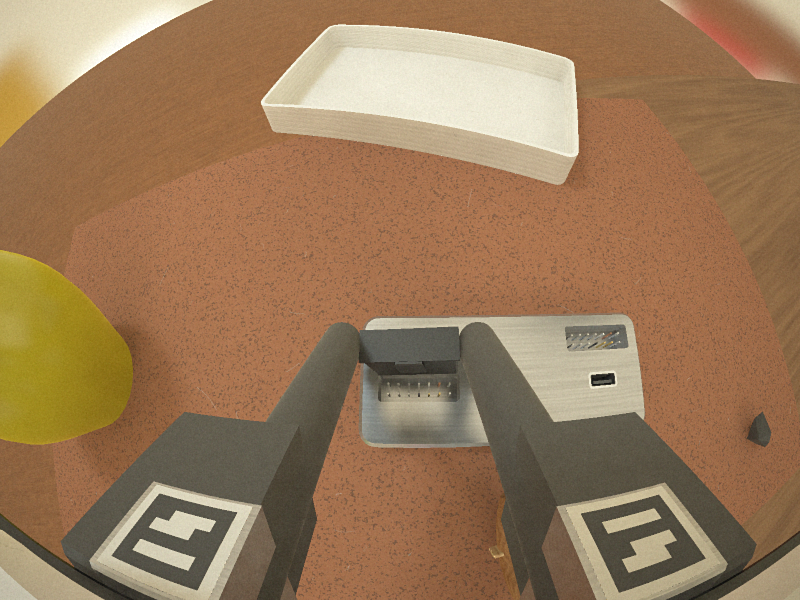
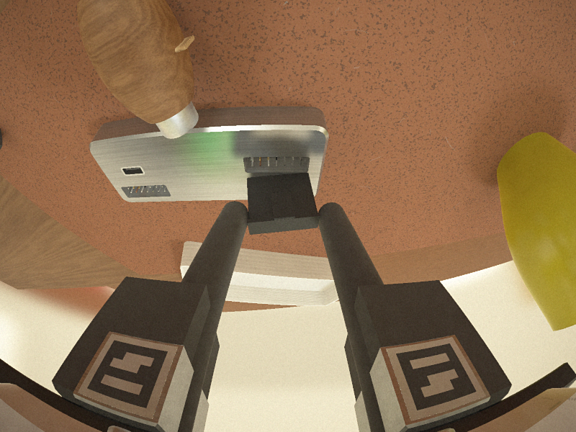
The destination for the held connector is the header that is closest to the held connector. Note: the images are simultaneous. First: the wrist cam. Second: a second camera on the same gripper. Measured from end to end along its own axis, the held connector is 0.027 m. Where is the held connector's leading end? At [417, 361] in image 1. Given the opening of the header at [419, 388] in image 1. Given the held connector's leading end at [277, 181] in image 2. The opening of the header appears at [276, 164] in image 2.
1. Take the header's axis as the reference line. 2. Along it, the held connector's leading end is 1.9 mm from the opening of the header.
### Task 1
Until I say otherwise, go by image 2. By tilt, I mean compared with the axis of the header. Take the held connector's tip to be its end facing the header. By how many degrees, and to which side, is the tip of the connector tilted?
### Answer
6° to the left
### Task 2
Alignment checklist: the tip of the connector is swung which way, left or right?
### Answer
left
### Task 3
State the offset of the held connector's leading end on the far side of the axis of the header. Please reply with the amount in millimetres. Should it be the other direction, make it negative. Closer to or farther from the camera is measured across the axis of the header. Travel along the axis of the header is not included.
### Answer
10.6
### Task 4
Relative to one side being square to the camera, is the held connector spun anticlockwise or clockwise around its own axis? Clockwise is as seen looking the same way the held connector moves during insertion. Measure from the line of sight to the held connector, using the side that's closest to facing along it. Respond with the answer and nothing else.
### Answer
Clockwise
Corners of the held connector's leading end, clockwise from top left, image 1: [378, 349], [456, 347], [457, 373], [377, 375]
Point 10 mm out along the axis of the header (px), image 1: [419, 384]
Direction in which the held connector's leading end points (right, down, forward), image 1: [0.16, 0.37, 0.92]
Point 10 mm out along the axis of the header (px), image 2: [276, 179]
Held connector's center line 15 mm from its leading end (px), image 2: [281, 204]
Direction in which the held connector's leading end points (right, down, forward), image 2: [-0.13, -0.84, 0.52]
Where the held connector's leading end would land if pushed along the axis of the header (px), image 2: [277, 178]
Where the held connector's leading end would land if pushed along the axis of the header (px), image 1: [417, 362]
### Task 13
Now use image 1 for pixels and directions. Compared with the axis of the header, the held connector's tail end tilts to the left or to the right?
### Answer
Left
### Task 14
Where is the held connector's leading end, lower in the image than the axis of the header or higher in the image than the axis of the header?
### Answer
Higher
